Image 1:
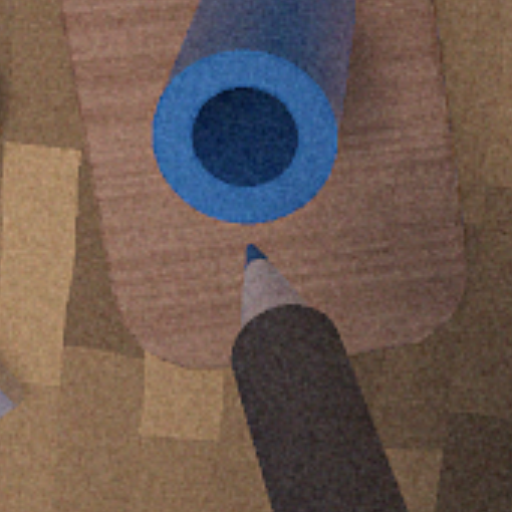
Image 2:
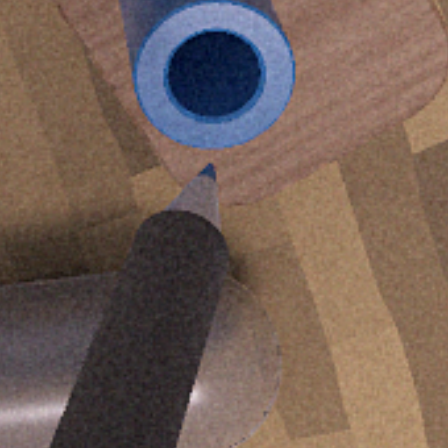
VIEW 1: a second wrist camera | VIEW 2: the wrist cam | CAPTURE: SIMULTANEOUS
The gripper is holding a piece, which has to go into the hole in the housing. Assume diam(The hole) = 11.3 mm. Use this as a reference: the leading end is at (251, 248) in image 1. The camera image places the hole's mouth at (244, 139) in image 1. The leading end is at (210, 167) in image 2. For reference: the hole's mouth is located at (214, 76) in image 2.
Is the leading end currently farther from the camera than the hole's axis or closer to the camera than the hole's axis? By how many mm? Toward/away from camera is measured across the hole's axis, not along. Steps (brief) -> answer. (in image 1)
Image 1: leading end at (251, 248), hole at (244, 139)
Image 2: leading end at (210, 167), hole at (214, 76)
Let g be the gap along the axis, d the offset away from image 1's camera, and s the offset to the right in image 1
s ≈ 3.2 mm
In image 1 it looks 9.6 mm out along the axis: 0.38 g + 0.93 d - 0.02 s = 9.6
In image 2 it looks 9.2 mm out along the axis: 0.4 g - 0.91 d - 0.09 s = 9.2
Solving: g = 24.5 mm, d = 0.4 mm
So: 0.4 mm farther

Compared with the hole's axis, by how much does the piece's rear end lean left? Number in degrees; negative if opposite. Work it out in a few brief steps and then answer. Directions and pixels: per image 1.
Leading end at (251, 248)
30 mm back along its center line: (313, 433)
If it were straight, that would be at (214, 411)
The difference has a component of 101.9 px right
At about 12.75 px/mm, that's 101.9 / 12.75 = 8.0 mm
Its rear end leans asin(8.0 / 30) = 15° that way, so its leading end points left
So: -15

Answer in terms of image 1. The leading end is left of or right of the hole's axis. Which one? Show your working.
Leading end at (251, 248), hole at (244, 139)
Gap along the axis ≈ 24.5 mm
Pushed straight in, it lands at (273, 149)
Its miss has a component of 30.7 px right
Scale that way ≈ 9.5 px/mm
Offset = 30.7 / 9.5 = 3.2 mm
So: Right
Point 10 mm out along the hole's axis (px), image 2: (224, 110)
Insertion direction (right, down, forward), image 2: [0.00, -0.28, 0.96]
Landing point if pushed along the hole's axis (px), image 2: (187, 78)

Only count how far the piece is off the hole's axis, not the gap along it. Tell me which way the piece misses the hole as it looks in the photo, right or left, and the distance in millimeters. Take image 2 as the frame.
Left, 3.2 millimeters

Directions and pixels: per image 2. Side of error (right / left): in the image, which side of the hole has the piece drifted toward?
Left
